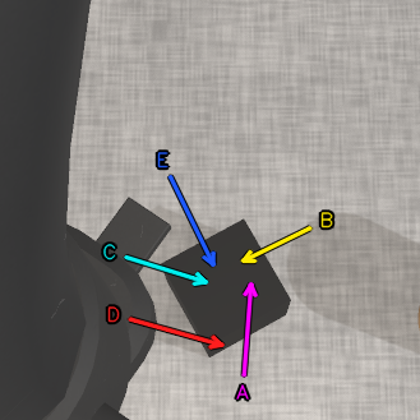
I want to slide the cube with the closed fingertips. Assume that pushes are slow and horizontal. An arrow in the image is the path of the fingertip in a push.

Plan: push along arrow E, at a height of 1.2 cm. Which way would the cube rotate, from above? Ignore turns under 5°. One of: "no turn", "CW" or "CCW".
no turn
